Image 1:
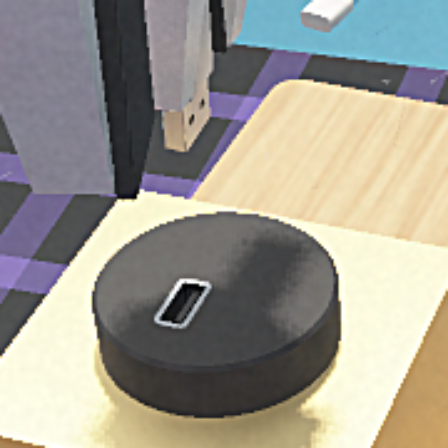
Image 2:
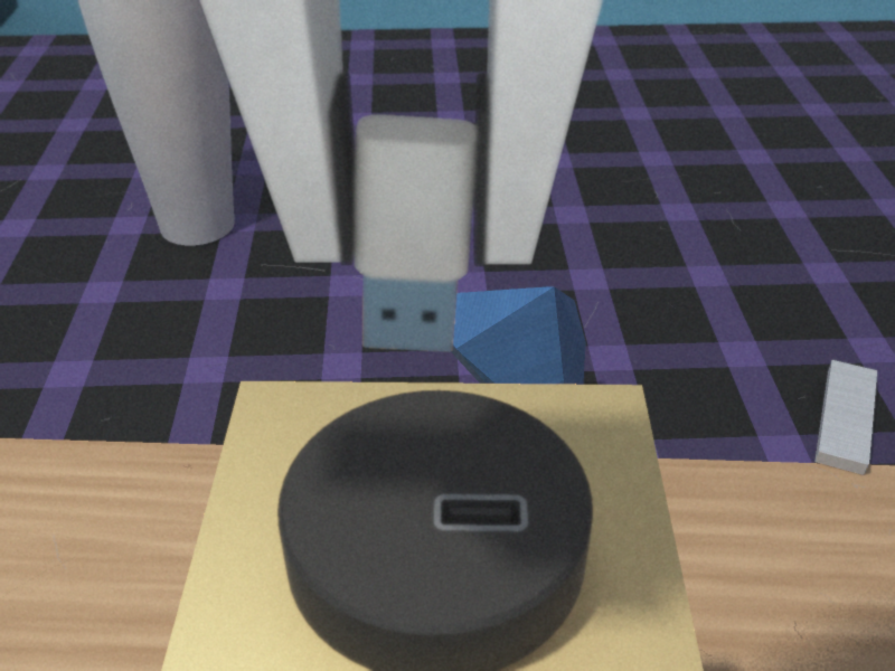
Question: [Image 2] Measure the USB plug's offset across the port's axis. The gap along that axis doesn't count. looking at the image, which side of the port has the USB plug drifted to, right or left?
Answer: left
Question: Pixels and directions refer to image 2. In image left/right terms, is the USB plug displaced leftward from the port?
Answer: Yes
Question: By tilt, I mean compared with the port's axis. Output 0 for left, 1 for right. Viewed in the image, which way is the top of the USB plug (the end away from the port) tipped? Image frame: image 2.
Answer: 1
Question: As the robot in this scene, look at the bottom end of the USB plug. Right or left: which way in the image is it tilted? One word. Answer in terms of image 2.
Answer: left
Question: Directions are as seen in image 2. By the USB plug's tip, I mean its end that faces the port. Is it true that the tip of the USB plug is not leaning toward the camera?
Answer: No
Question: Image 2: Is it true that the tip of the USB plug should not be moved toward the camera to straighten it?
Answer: Yes
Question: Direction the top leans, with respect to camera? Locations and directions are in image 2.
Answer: Away from the camera.
